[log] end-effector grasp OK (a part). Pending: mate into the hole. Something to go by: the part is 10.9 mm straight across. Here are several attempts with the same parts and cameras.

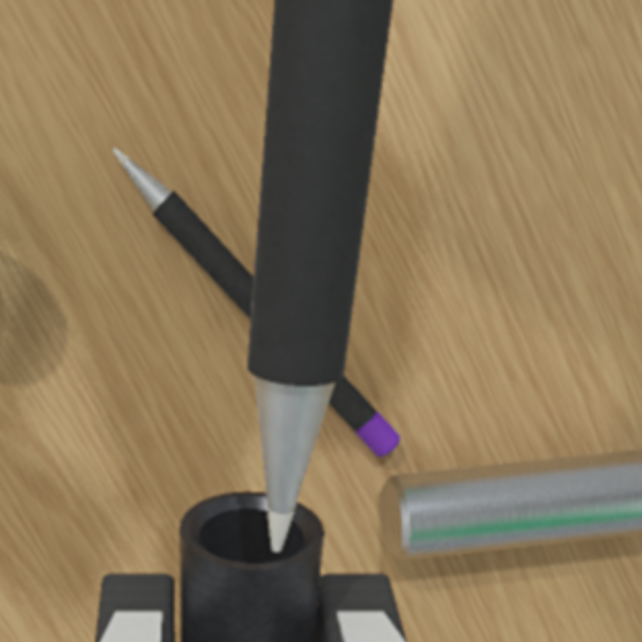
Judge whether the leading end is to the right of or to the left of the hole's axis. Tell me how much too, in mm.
3 mm right

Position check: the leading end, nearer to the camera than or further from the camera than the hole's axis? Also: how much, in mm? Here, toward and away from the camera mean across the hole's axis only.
5 mm nearer

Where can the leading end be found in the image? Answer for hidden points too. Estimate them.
(276, 549)

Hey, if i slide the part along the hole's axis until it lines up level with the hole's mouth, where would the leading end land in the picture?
(276, 550)

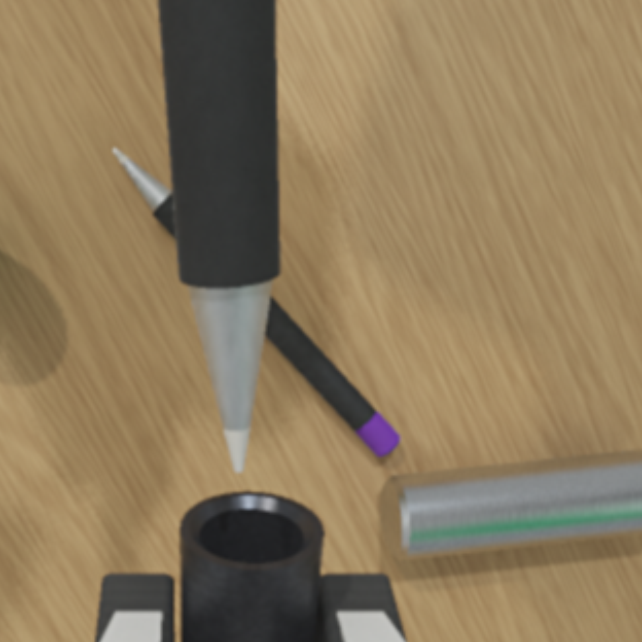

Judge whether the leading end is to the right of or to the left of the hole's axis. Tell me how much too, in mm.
2 mm left

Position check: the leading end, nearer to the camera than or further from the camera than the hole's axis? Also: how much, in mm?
4 mm nearer

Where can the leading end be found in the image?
(238, 470)

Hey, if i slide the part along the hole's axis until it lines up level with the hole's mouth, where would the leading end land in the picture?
(236, 542)

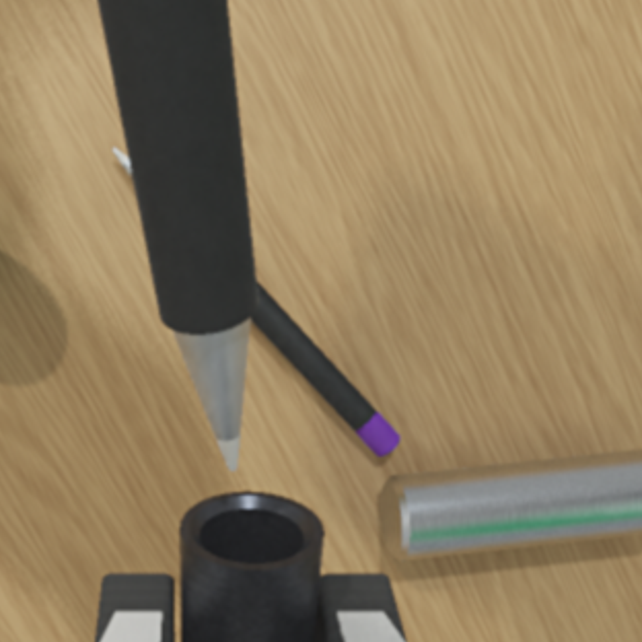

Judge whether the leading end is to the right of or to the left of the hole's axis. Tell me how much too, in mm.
3 mm left

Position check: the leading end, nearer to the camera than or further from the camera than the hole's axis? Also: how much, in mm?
2 mm further

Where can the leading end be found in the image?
(232, 468)

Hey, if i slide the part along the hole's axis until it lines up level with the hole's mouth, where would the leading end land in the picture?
(231, 520)

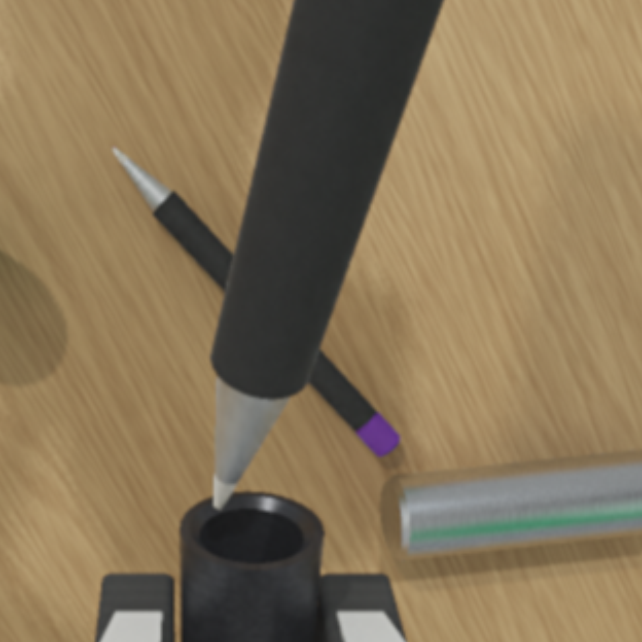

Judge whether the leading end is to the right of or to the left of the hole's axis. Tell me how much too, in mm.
4 mm left

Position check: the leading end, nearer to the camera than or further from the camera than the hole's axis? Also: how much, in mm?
1 mm nearer

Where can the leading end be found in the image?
(218, 505)

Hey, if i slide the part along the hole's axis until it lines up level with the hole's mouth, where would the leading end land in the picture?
(218, 529)

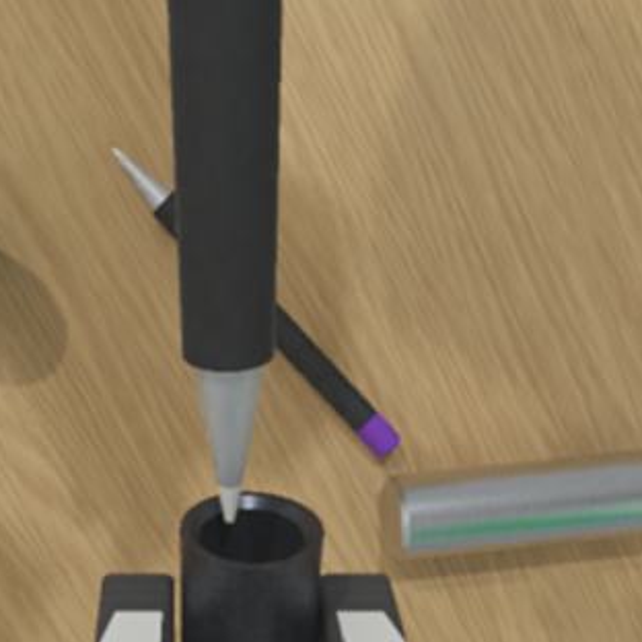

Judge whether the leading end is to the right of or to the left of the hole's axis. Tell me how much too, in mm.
3 mm left

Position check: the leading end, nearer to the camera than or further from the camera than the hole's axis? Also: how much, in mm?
2 mm further

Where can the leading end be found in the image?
(229, 519)

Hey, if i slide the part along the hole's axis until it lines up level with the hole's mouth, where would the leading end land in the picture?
(229, 520)

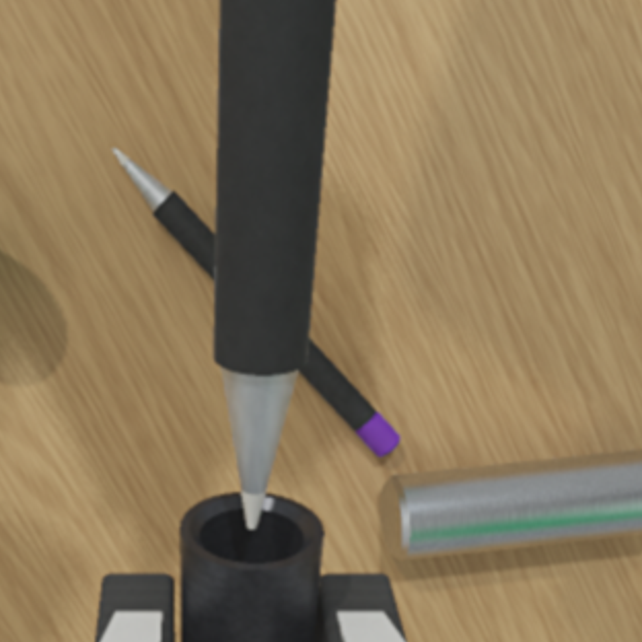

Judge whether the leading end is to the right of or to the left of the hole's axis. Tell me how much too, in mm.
0 mm

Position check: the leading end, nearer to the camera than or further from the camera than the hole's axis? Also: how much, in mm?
0 mm

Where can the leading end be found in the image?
(251, 526)

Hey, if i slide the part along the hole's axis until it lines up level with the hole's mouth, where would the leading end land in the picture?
(251, 527)

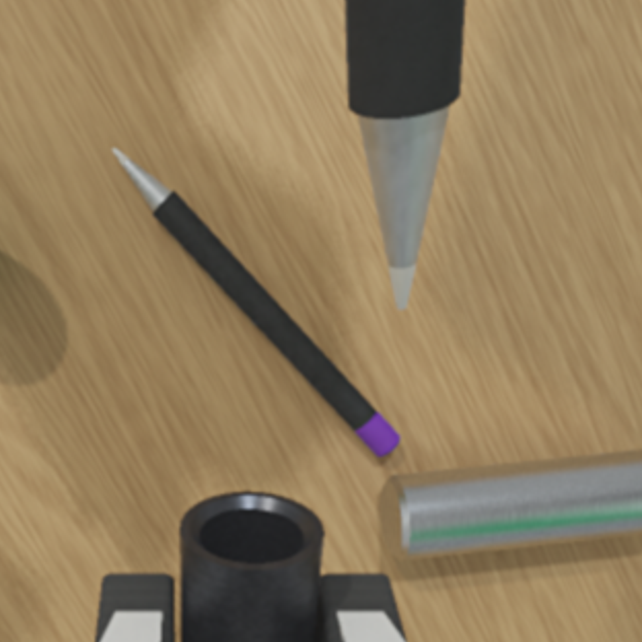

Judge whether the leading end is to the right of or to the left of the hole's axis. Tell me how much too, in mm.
16 mm right

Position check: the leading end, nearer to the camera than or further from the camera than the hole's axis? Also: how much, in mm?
8 mm further

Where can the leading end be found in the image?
(401, 307)

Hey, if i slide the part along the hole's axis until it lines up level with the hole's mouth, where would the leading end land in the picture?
(373, 507)

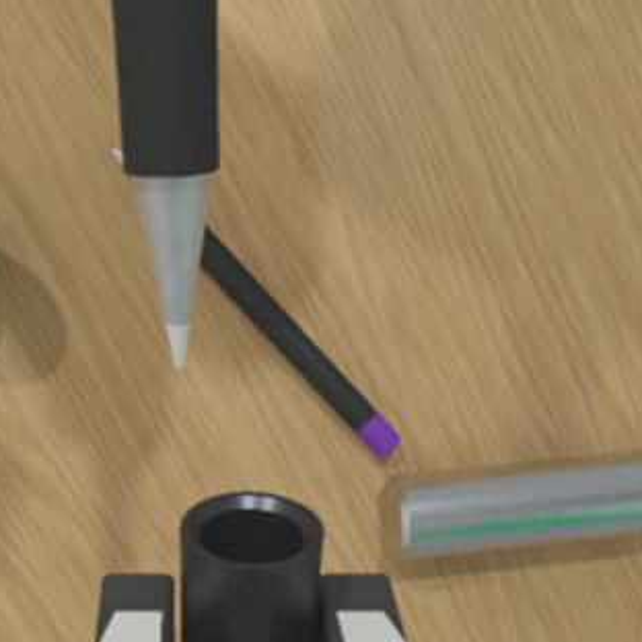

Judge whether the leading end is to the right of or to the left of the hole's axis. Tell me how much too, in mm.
10 mm left

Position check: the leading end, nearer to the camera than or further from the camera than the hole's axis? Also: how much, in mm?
8 mm further

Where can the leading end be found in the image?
(179, 366)

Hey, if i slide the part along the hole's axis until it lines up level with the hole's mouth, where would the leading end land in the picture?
(180, 495)
